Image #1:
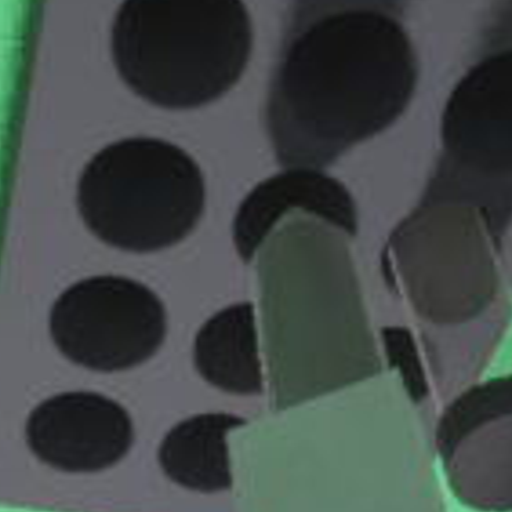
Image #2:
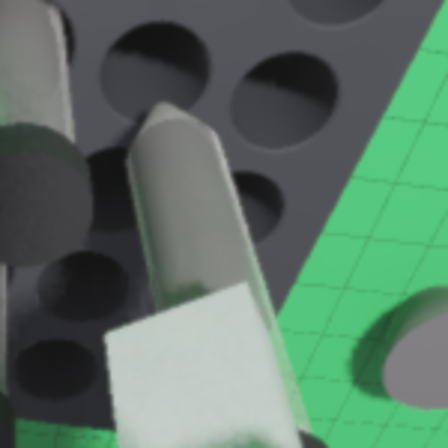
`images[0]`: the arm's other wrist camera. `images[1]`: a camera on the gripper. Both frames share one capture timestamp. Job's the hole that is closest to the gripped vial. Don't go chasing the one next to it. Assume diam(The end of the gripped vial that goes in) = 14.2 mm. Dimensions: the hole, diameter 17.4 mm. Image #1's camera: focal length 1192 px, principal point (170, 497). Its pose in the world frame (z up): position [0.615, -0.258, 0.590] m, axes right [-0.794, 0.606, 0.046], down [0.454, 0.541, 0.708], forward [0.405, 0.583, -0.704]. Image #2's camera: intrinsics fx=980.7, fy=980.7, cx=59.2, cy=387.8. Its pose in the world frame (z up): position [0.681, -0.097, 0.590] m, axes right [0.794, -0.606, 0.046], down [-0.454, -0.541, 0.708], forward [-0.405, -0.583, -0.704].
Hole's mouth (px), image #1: (296, 226)
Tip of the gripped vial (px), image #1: (295, 219)
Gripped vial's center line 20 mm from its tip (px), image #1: (311, 300)
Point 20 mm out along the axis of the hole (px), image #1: (314, 312)
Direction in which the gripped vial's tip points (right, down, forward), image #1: [-0.02, -0.68, 0.74]
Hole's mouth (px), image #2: (155, 76)
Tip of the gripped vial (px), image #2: (162, 112)
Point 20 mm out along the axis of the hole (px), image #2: (171, 143)
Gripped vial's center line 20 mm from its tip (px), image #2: (181, 188)
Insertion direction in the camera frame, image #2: [-0.05, -0.71, 0.70]
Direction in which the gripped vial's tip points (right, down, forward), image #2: [-0.07, -0.74, 0.67]
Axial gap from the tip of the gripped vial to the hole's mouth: 4.3 mm
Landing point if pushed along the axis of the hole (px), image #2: (159, 98)
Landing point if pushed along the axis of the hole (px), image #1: (291, 202)
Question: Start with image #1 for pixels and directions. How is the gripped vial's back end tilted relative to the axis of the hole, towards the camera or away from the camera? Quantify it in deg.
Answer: 3.0 deg towards
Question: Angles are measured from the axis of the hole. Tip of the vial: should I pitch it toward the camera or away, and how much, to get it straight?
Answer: Toward, 3.0°
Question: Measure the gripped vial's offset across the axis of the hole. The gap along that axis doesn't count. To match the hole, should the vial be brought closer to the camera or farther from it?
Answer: Farther
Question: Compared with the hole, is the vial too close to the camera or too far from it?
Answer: Too close
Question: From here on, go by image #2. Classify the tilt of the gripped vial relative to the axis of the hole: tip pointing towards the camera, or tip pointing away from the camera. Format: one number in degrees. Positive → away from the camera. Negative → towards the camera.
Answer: -3.0
